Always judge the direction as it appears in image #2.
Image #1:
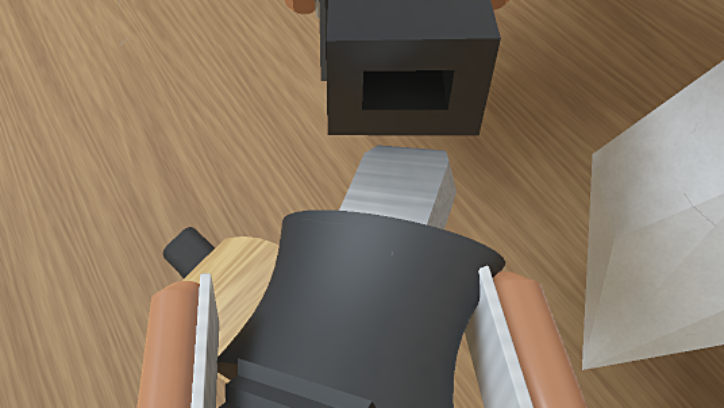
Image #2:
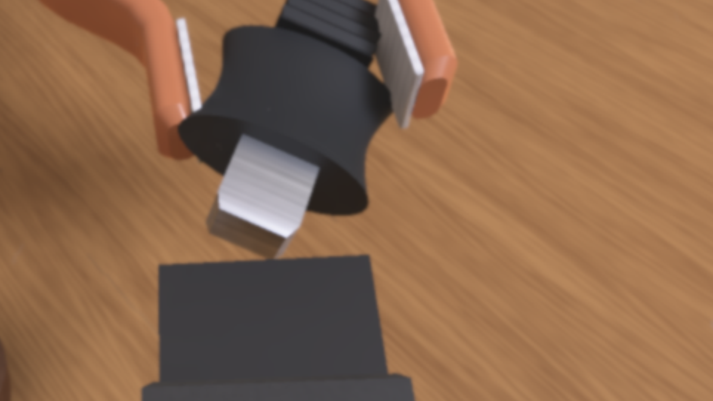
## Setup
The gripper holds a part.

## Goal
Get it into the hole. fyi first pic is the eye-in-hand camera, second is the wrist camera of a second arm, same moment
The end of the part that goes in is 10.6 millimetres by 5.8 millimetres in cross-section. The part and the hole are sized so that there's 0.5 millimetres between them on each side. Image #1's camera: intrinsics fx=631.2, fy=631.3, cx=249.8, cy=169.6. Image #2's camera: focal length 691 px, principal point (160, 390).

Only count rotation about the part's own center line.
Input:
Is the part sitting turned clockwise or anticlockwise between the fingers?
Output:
Clockwise
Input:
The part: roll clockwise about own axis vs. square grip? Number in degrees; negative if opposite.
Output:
21
